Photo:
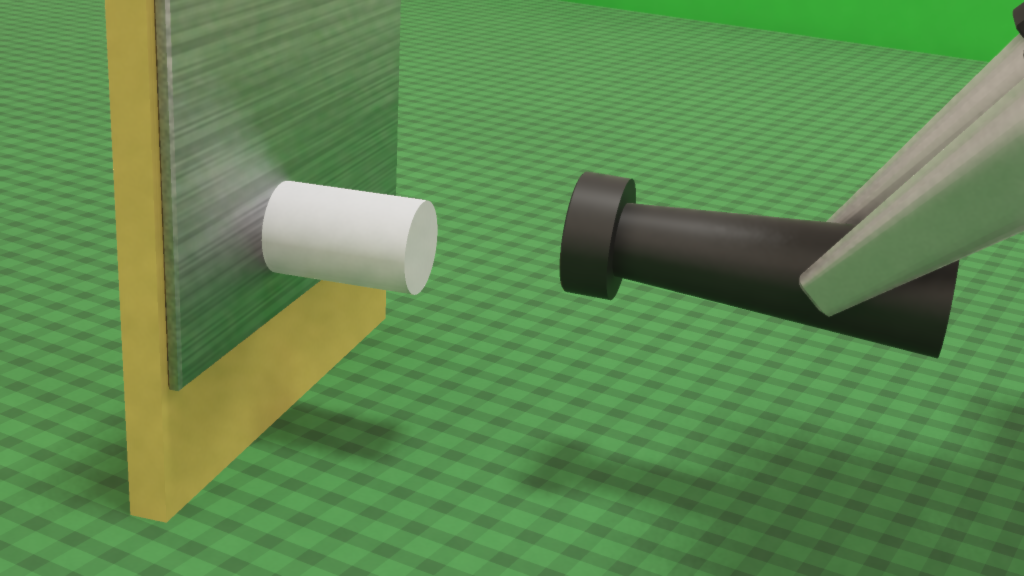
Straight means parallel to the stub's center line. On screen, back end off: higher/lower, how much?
Lower, 2°

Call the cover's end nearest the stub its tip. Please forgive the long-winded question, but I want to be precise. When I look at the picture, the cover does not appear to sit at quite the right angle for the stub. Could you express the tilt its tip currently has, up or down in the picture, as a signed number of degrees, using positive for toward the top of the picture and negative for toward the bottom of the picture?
+2°

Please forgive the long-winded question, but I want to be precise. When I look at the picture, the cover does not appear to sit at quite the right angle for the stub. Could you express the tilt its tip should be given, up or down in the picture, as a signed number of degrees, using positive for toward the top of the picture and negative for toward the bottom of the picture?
-2°

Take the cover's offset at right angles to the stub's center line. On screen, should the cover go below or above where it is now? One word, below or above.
below
